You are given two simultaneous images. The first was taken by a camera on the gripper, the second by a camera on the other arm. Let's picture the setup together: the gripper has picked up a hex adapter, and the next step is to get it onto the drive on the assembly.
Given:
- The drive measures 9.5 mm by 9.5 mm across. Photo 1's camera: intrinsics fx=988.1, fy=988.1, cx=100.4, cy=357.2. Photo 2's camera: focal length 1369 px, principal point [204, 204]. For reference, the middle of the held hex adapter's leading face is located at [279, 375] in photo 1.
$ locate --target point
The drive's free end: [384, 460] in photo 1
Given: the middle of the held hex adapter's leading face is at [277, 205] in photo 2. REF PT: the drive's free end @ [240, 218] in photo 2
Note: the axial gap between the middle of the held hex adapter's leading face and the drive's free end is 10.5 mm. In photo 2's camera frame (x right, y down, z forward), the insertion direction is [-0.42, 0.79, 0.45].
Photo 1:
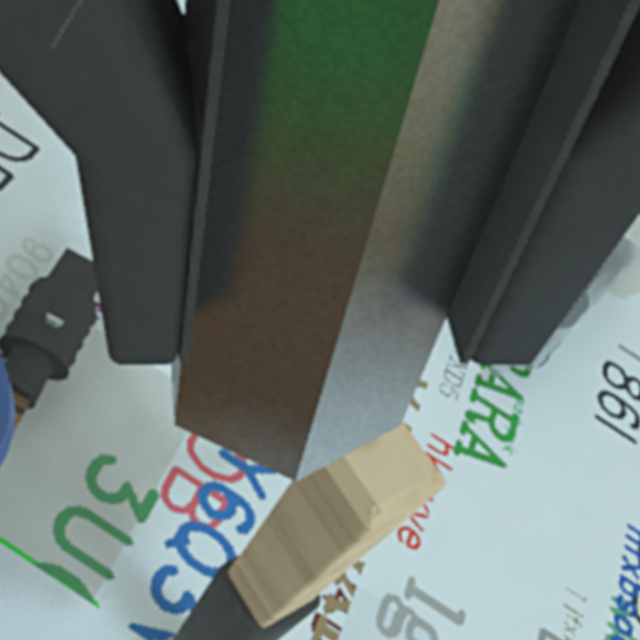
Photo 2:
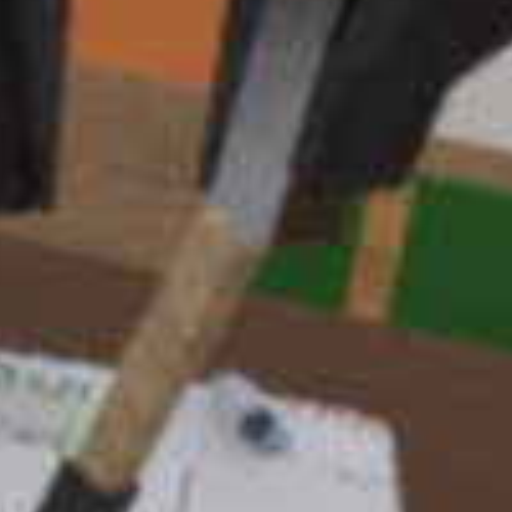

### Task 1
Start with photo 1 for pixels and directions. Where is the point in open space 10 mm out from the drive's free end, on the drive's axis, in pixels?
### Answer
[419, 423]

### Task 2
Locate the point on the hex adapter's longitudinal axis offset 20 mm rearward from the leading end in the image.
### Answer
[319, 204]

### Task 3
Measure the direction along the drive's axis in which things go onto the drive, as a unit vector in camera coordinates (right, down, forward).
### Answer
[-0.04, 0.42, 0.91]

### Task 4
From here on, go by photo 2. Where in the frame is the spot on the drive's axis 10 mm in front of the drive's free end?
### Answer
[268, 166]

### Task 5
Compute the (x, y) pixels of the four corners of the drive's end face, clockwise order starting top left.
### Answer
[208, 207], [236, 199], [272, 228], [244, 237]

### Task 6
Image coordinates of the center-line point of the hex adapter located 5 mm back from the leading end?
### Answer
[285, 177]

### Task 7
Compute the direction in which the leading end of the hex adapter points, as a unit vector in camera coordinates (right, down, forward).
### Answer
[-0.22, 0.79, 0.58]

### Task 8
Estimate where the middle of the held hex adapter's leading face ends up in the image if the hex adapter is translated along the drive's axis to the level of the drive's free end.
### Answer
[246, 261]

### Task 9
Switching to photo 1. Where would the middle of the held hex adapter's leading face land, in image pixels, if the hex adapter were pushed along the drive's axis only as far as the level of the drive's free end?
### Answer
[257, 419]

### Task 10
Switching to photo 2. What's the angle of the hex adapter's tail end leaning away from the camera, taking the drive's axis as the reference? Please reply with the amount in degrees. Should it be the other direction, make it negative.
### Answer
-10

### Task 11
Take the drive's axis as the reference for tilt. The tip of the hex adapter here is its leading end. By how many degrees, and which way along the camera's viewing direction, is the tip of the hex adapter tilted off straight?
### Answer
10° away from the camera

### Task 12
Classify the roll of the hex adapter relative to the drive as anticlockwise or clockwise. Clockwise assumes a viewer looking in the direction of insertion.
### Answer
Clockwise

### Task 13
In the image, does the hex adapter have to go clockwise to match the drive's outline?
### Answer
No.

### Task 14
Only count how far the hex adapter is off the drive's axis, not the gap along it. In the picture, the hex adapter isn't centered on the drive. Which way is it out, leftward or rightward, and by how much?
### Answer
Rightward, 3.9 mm

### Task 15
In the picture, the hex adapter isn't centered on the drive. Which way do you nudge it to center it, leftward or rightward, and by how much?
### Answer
Leftward, 3.9 mm

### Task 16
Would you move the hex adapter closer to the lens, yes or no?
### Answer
No

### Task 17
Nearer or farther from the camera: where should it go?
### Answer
farther

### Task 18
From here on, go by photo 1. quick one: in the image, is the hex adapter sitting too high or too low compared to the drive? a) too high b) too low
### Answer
a
